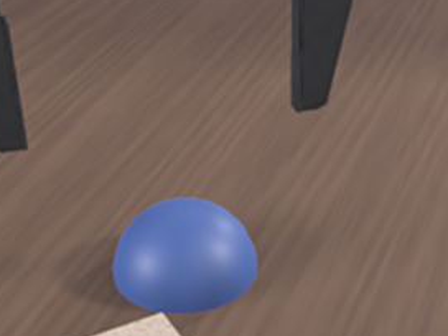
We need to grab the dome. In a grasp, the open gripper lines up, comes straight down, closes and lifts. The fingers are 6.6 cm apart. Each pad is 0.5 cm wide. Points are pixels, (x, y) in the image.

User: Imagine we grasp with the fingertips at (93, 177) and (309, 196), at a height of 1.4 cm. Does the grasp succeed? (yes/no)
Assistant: no
